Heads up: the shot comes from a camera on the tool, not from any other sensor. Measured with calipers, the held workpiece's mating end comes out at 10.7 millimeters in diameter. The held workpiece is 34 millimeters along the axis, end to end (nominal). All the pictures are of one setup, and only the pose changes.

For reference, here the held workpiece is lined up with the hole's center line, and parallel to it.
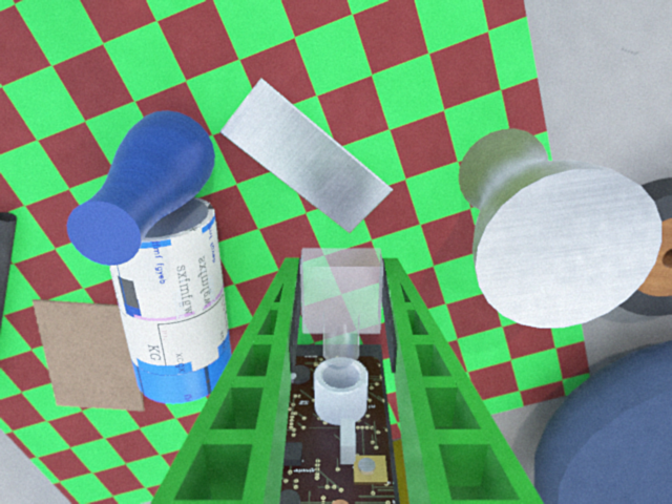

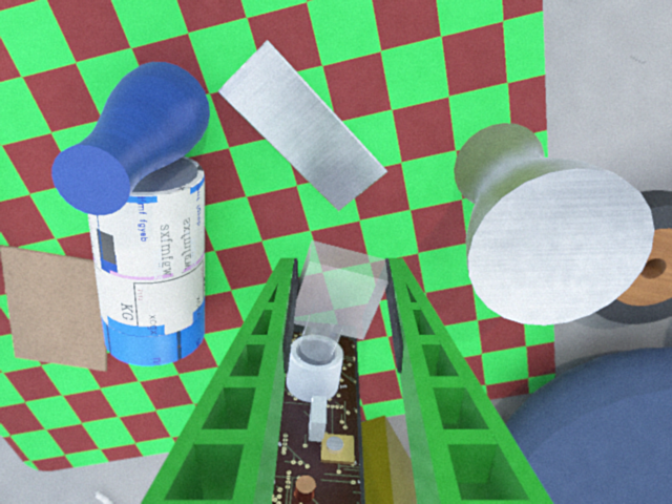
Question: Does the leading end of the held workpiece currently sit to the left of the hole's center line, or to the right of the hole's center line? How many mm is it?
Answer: 0.3 mm left
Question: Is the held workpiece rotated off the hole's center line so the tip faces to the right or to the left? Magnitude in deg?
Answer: 10° left
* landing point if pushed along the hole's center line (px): (315, 351)
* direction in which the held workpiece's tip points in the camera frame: [-0.29, 0.80, 0.53]

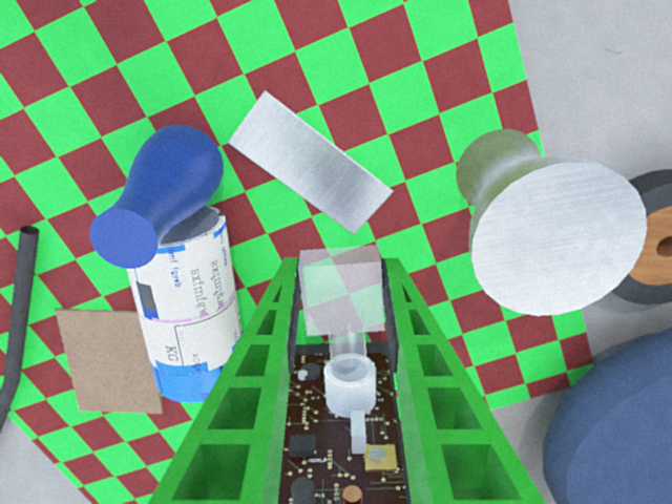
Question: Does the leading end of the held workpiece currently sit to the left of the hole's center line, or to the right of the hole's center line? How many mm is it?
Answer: 0.3 mm left
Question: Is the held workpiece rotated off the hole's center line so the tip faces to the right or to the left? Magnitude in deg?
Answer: 3° right
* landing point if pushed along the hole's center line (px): (349, 385)
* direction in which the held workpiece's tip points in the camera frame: [0.08, 0.89, 0.45]

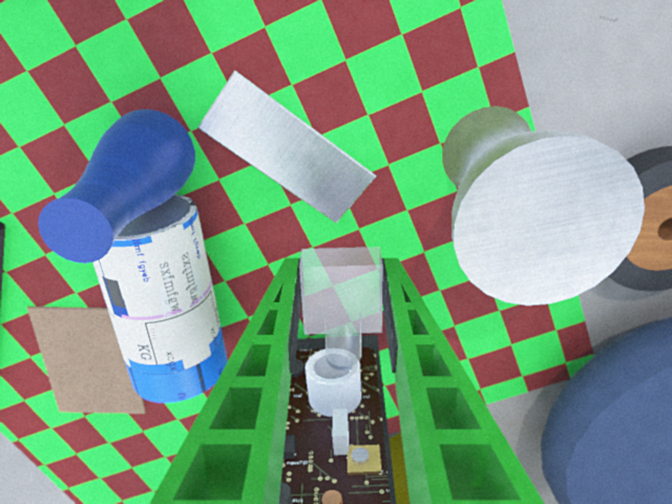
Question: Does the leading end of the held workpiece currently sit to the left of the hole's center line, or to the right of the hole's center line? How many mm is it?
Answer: 3.7 mm right
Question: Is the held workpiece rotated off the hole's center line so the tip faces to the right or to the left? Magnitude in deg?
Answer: 2° left
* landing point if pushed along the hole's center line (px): (344, 364)
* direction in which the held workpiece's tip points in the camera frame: [0.03, 0.88, 0.48]

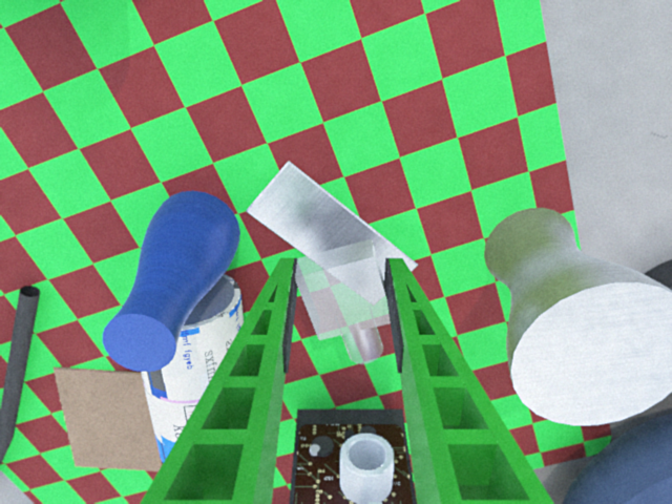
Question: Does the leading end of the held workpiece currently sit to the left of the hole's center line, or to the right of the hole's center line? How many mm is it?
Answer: 1.4 mm left
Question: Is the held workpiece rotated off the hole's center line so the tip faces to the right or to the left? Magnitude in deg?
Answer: 17° right
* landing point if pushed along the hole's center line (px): (364, 422)
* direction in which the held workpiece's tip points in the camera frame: [0.29, 0.84, 0.46]

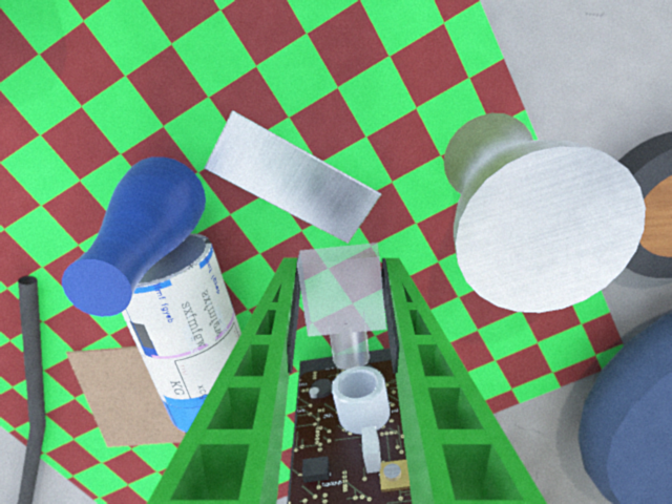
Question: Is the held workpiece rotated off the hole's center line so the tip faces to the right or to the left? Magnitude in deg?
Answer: 5° left
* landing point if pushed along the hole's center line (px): (358, 391)
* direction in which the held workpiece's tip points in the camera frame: [0.12, 0.93, 0.36]

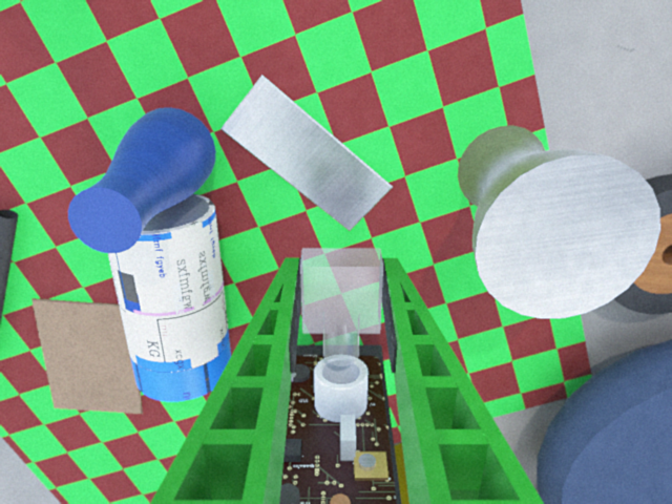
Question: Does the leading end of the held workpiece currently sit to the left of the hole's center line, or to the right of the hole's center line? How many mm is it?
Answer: 0.0 mm
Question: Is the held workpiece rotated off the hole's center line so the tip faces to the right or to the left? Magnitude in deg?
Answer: 0°
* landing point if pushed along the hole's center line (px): (341, 370)
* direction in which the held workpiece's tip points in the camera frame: [0.00, 0.87, 0.48]

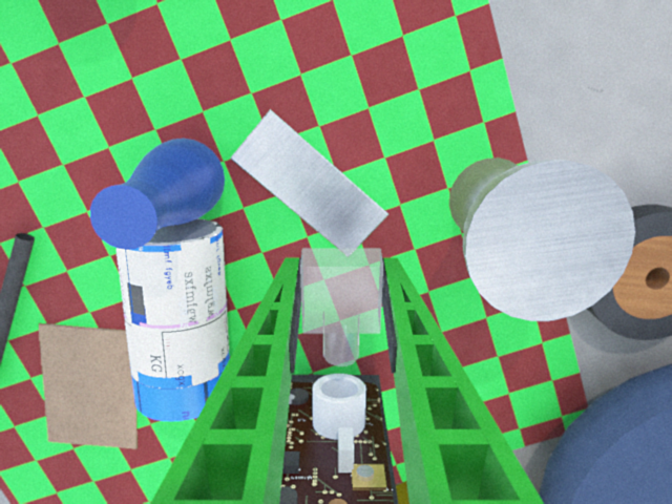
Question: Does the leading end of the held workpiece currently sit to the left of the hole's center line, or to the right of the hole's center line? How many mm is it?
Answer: 0.4 mm right
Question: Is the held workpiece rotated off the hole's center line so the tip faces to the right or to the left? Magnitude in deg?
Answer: 0°
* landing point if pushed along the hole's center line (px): (340, 390)
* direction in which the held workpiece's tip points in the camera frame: [0.00, 0.87, 0.48]
